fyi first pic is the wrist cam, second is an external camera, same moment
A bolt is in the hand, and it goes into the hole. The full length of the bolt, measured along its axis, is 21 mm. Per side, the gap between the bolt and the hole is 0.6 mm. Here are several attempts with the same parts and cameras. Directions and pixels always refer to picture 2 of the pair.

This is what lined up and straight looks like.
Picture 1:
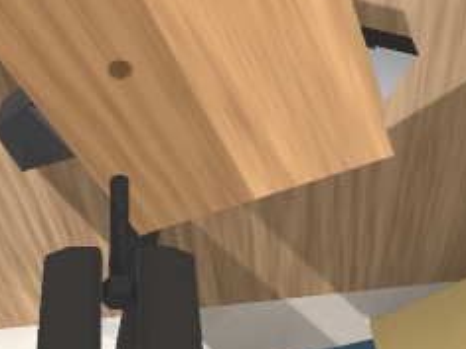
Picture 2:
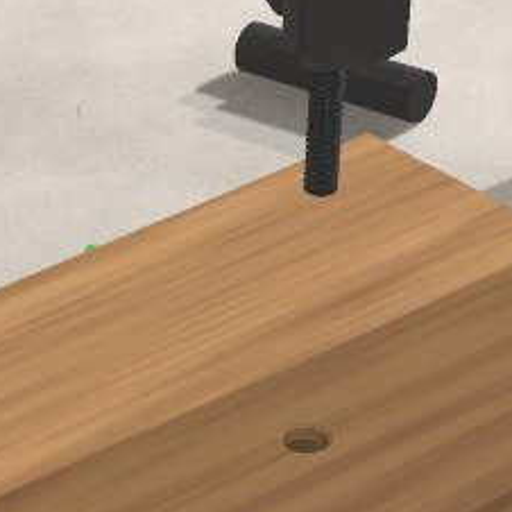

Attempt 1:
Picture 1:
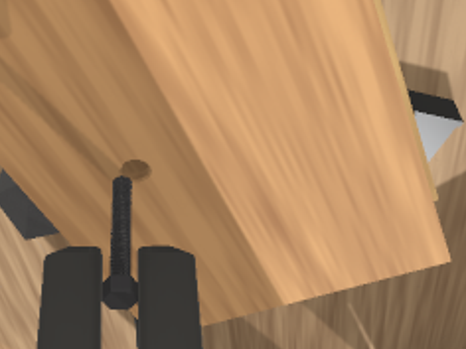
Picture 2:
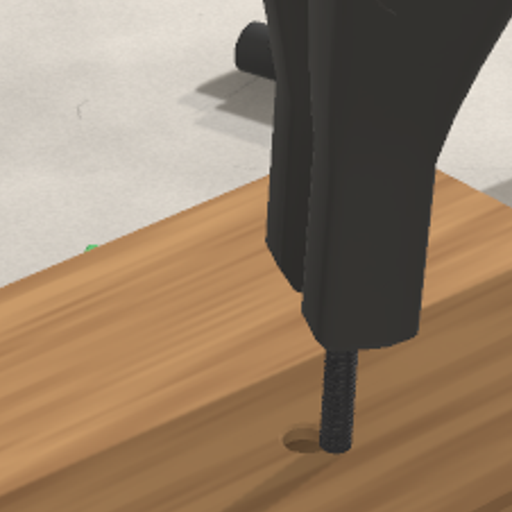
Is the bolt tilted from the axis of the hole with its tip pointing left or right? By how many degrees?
0.0°
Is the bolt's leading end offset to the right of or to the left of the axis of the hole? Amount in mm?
2.7 mm right
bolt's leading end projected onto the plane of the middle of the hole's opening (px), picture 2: (335, 446)
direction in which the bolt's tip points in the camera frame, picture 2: [0.08, 0.79, 0.61]
